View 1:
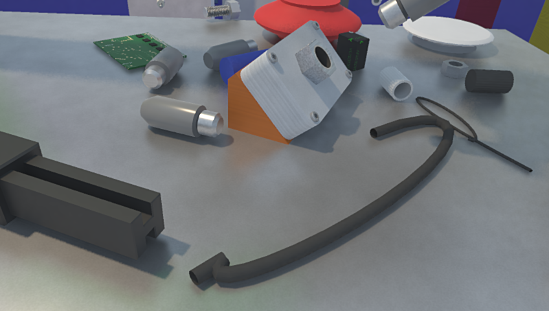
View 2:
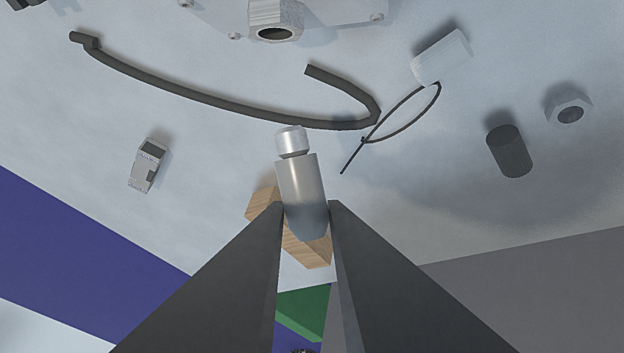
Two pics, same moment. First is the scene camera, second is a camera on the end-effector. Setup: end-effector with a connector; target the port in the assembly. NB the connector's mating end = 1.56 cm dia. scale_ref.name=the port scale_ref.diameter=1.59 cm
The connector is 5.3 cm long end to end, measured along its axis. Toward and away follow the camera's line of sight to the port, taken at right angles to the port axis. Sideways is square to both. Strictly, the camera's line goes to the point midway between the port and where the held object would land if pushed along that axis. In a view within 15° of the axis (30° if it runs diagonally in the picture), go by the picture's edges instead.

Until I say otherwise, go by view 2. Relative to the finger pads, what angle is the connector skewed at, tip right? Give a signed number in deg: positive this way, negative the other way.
-11

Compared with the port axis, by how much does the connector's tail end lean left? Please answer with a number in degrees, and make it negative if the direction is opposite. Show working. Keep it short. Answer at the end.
Tip at [288, 127]
50 mm back along its center line: [310, 231]
If it were straight, that would be at [290, 233]
The difference has a component of 20.0 px right
At about 2.09 px/mm, that's 20.0 / 2.09 = 9.6 mm
Its tail end leans asin(9.6 / 50) = 11° that way, so its tip points left
=> -11
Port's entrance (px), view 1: [322, 57]
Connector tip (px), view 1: [382, 20]
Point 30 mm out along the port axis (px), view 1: [361, 31]
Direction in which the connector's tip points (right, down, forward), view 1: [-0.79, 0.42, 0.44]
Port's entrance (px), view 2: [275, 34]
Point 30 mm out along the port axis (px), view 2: [276, 100]
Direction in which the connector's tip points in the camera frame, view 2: [-0.21, -0.98, -0.07]
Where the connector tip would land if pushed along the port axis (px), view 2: [286, 34]
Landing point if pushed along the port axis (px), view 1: [327, 57]

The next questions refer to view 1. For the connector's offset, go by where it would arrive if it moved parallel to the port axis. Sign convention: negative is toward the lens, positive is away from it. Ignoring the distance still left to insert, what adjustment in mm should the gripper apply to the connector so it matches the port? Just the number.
-5.1

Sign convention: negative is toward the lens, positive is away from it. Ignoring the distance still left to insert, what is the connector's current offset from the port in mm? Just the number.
5.1

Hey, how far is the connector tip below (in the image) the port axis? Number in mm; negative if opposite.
+1.6

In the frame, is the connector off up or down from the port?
down
